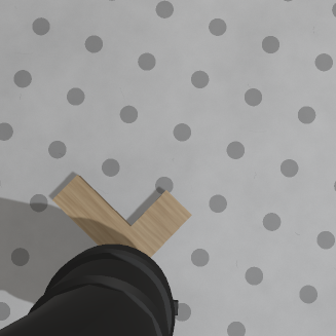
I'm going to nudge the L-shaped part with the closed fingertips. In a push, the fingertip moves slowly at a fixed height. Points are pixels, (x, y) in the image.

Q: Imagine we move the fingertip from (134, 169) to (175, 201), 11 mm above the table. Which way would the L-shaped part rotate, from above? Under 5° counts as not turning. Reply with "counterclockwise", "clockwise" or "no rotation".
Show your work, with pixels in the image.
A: In the image, it goes mostly right.
The center of mass is at (122, 223).
The push's line passes above the center of mass.
Pushing right, above the center of mass, turns it clockwise.
Answer: clockwise
